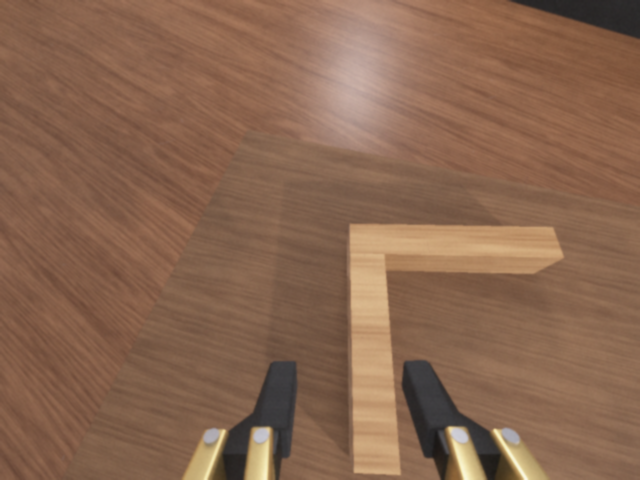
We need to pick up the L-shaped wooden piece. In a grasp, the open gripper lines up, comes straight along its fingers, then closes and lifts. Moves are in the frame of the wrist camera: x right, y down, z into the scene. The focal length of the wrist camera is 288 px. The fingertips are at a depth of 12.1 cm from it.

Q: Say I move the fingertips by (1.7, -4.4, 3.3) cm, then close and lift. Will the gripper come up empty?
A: Yes.

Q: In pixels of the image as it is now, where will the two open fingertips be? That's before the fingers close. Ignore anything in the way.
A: (333, 263) and (415, 262)
